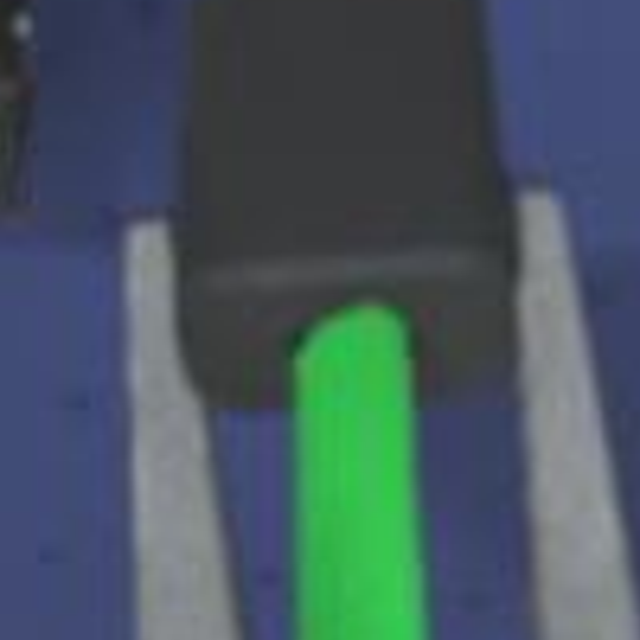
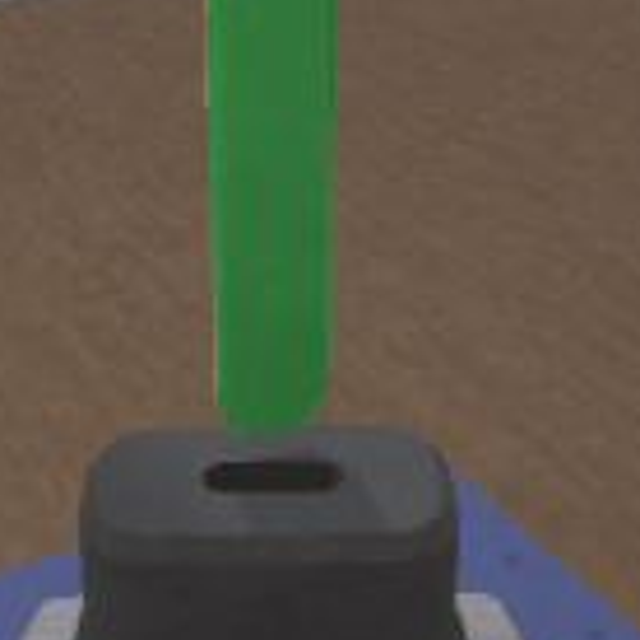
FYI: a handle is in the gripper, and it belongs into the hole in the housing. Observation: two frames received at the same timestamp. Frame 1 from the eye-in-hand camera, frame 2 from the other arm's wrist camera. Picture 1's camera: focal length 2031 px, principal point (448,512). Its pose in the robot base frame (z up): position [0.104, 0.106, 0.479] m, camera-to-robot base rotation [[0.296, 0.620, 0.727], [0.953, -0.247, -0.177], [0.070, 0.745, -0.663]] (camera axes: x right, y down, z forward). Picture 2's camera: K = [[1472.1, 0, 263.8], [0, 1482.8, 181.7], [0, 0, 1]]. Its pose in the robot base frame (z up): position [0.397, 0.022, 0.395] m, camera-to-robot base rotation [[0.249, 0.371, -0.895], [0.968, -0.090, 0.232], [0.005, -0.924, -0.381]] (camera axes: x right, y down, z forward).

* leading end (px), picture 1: (349,322)
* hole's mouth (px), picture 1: (352,346)
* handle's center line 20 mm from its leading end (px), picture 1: (354,447)
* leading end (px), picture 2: (273,423)
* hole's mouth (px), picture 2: (271,476)
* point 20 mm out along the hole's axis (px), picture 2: (270,313)
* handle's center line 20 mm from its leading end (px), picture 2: (272,262)
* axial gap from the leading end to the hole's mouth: 3 mm
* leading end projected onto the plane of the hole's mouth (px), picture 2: (273,444)
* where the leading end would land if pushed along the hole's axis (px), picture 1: (349,306)
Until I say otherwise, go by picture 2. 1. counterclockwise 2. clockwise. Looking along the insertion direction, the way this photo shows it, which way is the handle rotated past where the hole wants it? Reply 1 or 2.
1
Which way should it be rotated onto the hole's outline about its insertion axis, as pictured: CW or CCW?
CW
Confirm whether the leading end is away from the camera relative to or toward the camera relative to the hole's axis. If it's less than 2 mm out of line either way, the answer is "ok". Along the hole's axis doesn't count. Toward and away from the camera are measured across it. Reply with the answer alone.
away
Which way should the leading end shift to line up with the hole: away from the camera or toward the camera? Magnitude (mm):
6 mm toward
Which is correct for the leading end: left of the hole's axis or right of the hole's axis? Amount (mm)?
0 mm
